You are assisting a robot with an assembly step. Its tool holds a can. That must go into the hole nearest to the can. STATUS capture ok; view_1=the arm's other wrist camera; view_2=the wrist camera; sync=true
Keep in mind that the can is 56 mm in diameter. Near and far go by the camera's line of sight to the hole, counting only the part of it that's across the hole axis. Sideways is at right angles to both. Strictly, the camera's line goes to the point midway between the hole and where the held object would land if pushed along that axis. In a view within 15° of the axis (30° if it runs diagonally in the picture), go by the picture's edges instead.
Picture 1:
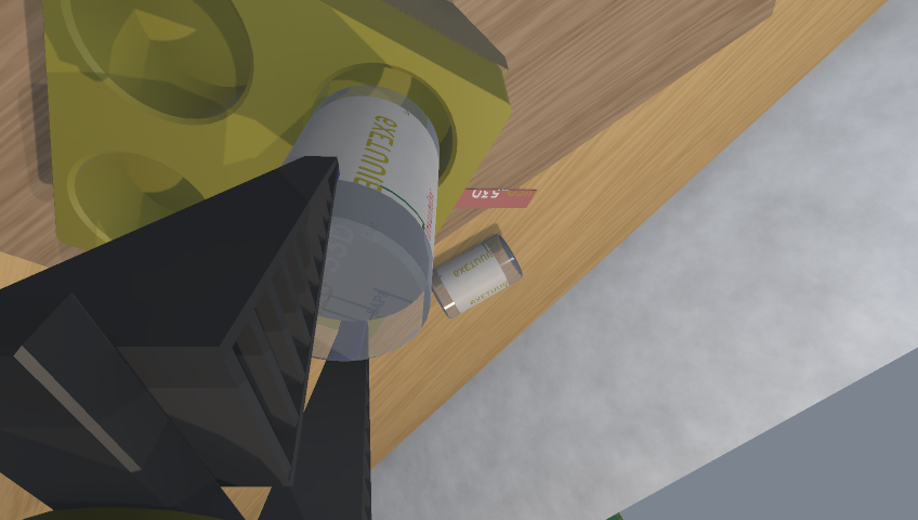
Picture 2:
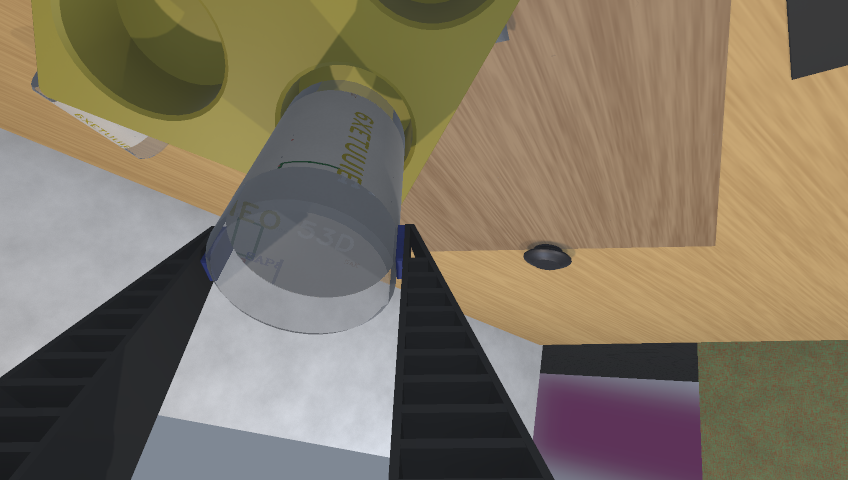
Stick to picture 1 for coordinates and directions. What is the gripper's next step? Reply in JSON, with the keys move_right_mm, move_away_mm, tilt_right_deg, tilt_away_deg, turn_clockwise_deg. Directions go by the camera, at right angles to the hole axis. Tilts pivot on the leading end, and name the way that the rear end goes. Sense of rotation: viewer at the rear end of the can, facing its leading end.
{"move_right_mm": 1.8, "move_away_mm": 0.1, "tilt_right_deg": 0, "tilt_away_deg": 0, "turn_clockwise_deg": 0}

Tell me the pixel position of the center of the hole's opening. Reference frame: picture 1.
[381, 142]

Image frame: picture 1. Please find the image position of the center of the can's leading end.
[375, 148]

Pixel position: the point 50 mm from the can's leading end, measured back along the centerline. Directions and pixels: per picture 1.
[355, 214]

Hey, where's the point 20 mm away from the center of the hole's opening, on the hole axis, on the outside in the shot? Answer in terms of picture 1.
[375, 164]

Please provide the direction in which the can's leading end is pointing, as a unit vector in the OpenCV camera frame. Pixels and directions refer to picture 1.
[0.00, -0.65, 0.76]

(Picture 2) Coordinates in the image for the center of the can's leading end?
[345, 138]

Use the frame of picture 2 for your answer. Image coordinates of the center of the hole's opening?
[346, 134]

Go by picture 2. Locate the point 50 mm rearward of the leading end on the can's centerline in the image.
[326, 199]

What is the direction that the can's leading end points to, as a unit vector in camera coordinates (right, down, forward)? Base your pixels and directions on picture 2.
[0.00, -0.64, 0.76]

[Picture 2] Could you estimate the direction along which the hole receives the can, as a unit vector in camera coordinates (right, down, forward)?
[-0.01, -0.64, 0.76]

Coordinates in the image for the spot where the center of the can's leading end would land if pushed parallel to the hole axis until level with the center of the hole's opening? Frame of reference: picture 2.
[347, 131]

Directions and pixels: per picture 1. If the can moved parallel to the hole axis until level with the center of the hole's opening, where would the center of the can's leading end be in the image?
[377, 140]
